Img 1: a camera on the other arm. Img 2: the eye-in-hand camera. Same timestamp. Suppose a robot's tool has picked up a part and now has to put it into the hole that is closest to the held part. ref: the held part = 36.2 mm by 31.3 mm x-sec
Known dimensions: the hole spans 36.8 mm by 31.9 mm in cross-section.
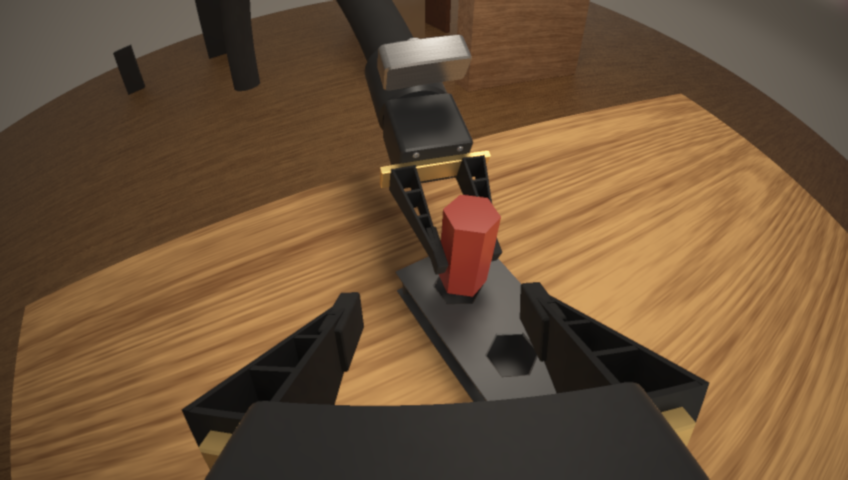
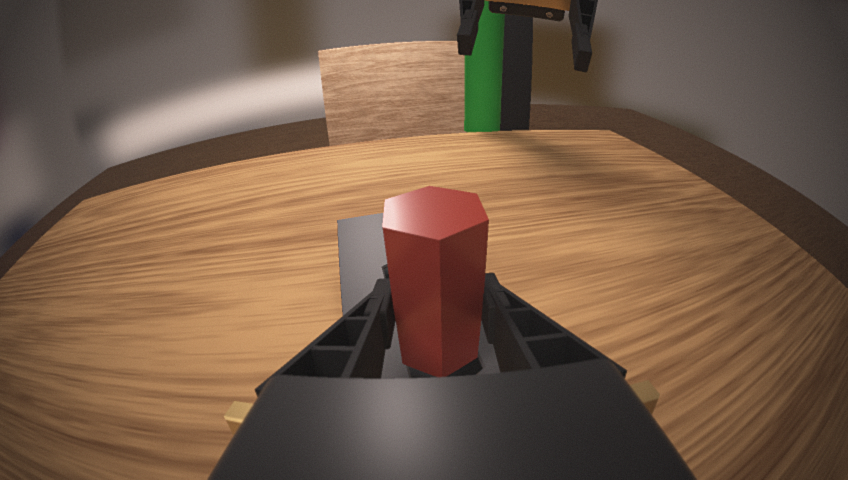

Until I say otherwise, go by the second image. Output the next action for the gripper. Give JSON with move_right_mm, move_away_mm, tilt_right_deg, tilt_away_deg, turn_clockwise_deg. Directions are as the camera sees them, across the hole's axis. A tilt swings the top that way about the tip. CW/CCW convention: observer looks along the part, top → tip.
{"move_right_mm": 2.2, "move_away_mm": -0.8, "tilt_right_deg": 1, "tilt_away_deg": 0, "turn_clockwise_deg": -10}
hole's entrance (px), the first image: (458, 285)
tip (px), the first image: (462, 277)
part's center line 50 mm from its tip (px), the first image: (469, 230)
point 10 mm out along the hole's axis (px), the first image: (459, 277)
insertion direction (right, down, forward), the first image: [-0.01, 0.67, 0.74]
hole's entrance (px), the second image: (443, 359)
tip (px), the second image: (438, 344)
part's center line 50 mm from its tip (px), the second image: (435, 250)
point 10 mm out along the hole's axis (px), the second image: (443, 346)
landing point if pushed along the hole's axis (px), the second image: (438, 358)
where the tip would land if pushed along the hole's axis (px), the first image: (461, 285)
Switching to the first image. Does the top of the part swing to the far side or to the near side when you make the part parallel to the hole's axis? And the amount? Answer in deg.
0°
